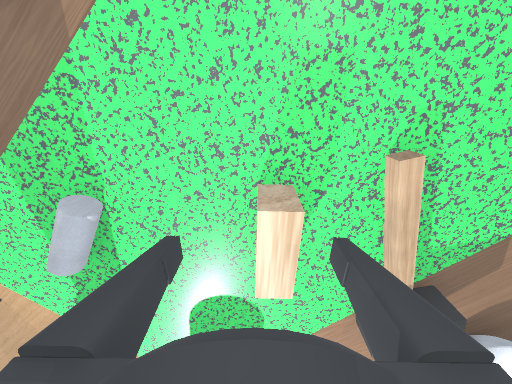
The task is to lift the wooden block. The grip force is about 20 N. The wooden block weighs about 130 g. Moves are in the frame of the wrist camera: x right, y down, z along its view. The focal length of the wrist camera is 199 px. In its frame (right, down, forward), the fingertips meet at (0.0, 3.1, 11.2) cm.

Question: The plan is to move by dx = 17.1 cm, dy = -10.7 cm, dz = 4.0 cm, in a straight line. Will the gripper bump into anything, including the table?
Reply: No
